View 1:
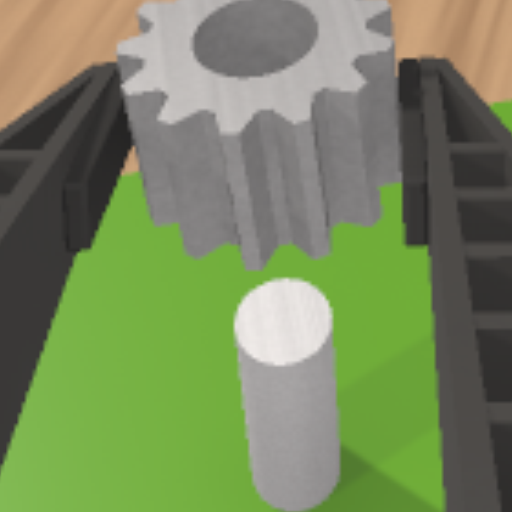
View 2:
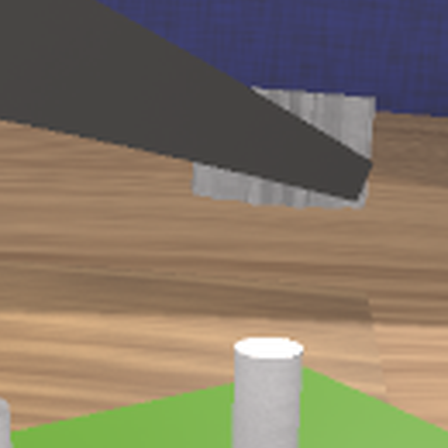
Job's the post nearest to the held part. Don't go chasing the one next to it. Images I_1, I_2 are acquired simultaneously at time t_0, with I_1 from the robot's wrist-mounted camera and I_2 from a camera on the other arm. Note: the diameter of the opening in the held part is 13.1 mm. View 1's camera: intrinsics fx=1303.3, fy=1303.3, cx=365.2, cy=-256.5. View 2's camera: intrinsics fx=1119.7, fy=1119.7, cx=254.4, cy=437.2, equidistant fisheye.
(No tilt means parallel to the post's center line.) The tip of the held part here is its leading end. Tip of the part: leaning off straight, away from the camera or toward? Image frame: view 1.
Toward
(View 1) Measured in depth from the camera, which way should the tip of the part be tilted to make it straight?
Away from the camera
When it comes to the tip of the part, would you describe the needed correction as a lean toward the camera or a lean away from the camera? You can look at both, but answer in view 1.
Away
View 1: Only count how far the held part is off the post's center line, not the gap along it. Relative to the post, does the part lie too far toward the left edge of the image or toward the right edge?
It lies too far toward the right edge.
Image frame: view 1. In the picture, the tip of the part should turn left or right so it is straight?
left
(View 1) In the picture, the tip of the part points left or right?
right
